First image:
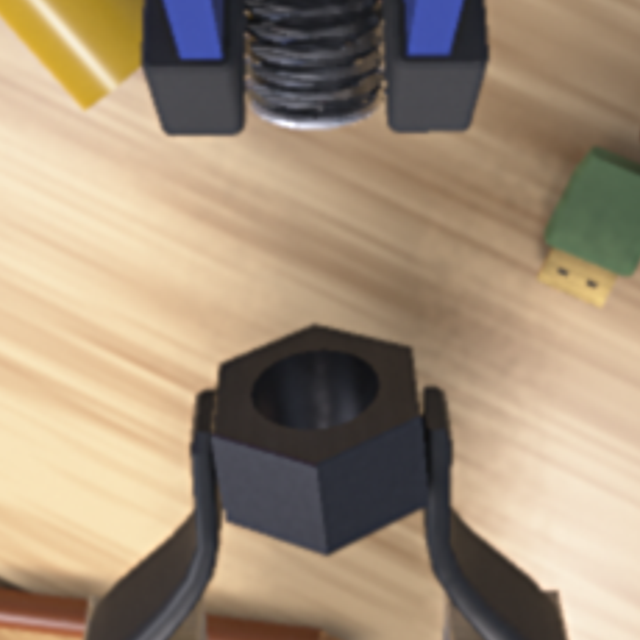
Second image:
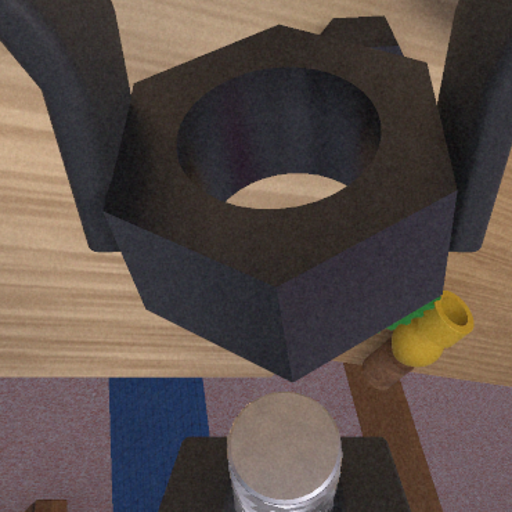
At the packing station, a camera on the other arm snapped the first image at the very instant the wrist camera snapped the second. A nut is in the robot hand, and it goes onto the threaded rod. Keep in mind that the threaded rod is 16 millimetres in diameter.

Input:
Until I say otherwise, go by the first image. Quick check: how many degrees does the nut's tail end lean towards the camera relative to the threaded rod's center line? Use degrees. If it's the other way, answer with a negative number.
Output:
1

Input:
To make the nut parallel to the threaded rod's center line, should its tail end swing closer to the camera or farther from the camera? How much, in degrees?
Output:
Farther, 1°

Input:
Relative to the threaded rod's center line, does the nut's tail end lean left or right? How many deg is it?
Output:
Right, 5°

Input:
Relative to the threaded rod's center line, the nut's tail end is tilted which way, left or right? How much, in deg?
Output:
Right, 5°

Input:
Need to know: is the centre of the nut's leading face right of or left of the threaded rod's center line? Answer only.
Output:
Left

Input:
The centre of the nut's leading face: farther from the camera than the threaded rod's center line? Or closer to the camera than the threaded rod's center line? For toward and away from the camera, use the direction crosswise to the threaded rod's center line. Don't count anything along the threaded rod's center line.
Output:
Farther
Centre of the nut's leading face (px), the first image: (315, 387)
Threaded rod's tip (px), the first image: (315, 100)
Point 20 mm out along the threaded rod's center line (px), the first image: (318, 253)
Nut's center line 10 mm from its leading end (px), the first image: (323, 451)
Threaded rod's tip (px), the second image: (284, 443)
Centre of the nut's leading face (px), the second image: (291, 236)
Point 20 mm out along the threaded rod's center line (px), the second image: (284, 370)
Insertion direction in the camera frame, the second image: [0.00, 0.70, 0.71]
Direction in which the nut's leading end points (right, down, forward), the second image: [0.09, 0.69, 0.72]
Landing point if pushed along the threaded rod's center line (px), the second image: (289, 426)
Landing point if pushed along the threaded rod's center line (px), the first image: (309, 92)

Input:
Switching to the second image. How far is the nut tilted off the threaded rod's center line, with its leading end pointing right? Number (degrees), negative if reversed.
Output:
5
